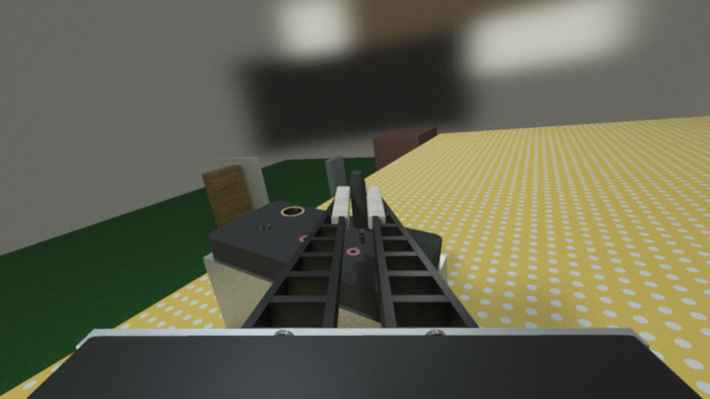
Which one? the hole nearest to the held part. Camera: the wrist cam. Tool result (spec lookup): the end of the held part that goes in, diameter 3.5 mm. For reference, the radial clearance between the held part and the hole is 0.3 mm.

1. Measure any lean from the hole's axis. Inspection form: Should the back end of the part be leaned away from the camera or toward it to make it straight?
The back end should be leaned 3° away from the camera.

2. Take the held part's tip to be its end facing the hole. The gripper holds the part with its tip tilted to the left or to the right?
The tip is tilted to the right.

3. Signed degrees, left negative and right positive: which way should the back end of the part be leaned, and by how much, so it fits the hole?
+4°

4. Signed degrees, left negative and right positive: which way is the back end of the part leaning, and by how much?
-4°

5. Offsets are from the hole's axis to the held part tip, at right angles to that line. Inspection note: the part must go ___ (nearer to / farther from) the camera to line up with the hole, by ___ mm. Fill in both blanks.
Farther from, 2 mm

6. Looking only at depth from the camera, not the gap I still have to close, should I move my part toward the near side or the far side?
Toward the far side.

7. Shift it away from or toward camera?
Away

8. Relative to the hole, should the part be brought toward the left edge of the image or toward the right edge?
It should be brought toward the left edge.
